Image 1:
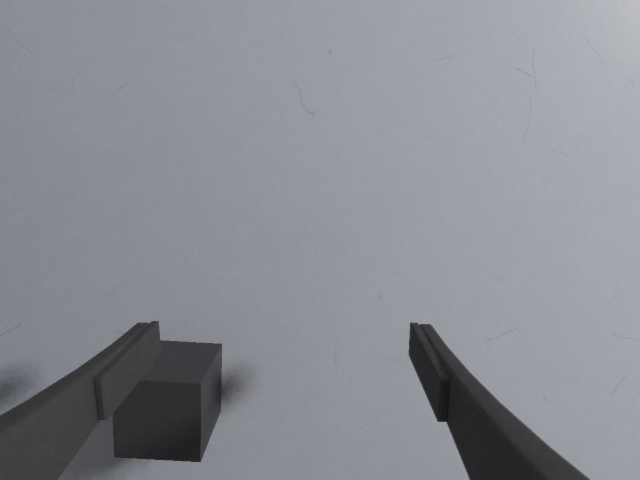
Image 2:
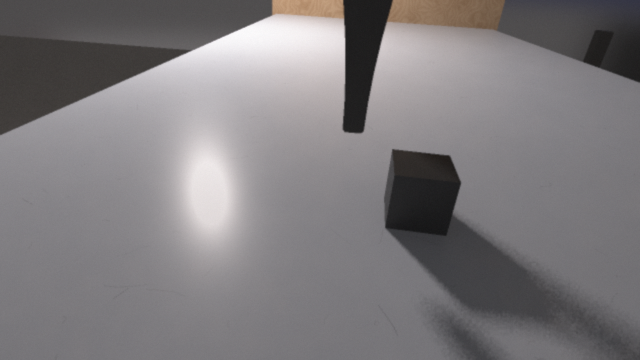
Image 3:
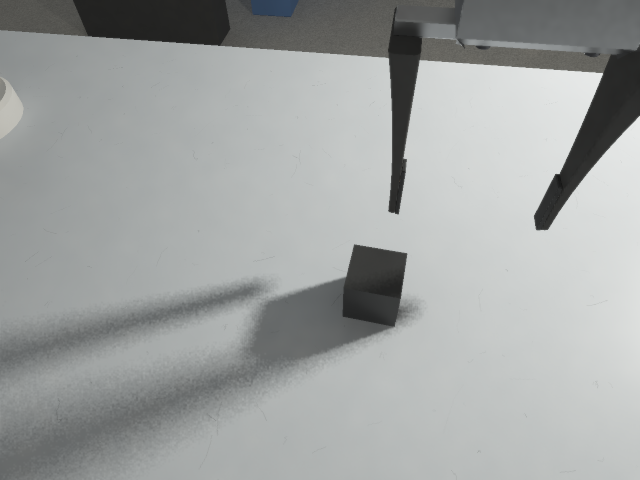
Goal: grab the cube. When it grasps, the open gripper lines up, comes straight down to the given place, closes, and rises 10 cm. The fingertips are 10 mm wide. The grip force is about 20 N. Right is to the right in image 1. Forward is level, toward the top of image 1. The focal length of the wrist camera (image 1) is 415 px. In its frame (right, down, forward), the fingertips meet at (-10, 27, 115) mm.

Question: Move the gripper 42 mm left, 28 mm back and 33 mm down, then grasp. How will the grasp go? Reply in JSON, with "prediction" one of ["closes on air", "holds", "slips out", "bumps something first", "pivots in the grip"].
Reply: {"prediction": "holds"}

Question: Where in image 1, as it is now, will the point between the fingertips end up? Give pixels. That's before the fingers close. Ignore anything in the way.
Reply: (181, 369)

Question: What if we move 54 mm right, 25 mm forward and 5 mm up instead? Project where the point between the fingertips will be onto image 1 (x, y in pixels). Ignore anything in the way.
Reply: (495, 255)

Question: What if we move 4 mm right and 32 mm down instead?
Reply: (305, 298)

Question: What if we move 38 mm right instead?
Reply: (420, 338)

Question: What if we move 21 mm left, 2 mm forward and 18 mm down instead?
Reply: (223, 308)
